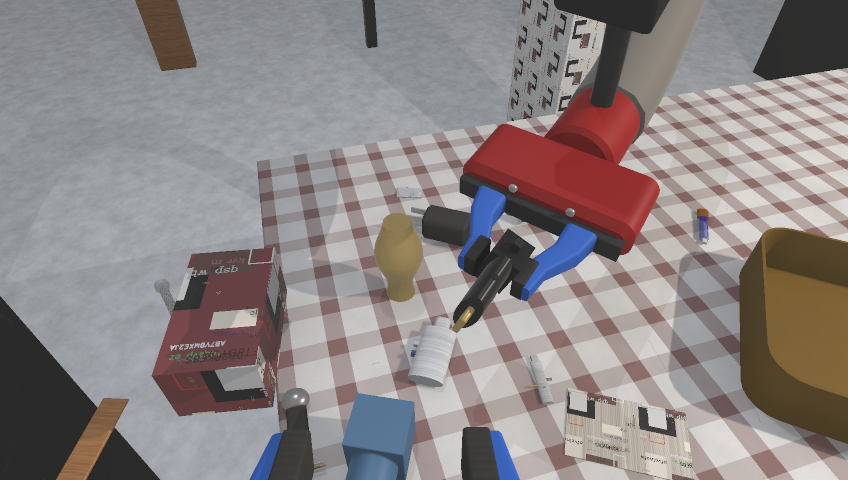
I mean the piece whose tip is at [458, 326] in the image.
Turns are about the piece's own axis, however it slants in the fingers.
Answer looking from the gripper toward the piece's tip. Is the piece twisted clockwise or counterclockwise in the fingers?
counterclockwise
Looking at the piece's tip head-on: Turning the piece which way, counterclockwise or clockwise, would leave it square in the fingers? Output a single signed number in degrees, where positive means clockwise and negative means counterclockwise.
-17.8
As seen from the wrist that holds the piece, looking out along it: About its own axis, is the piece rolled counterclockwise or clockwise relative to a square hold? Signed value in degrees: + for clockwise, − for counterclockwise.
-17.8
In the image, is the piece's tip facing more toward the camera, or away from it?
toward
